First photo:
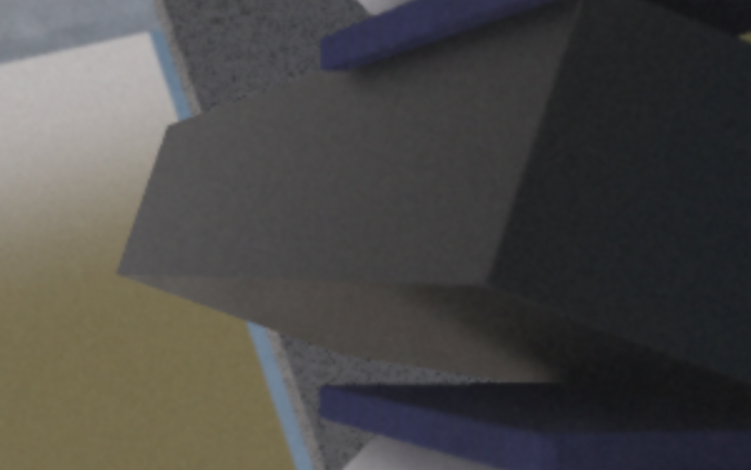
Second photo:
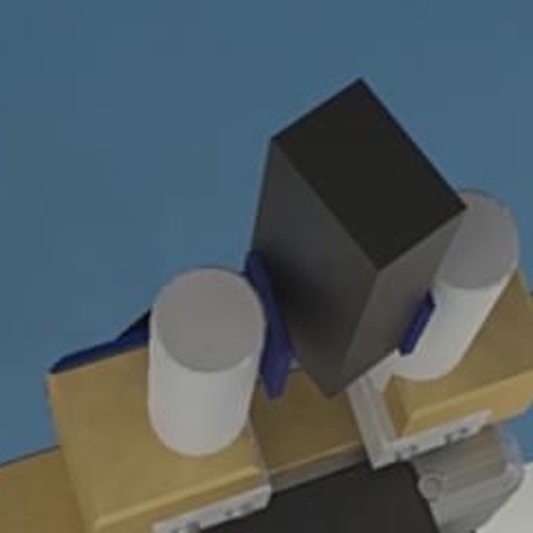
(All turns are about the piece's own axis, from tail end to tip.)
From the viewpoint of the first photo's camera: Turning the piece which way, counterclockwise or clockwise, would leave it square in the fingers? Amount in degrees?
19 deg counterclockwise
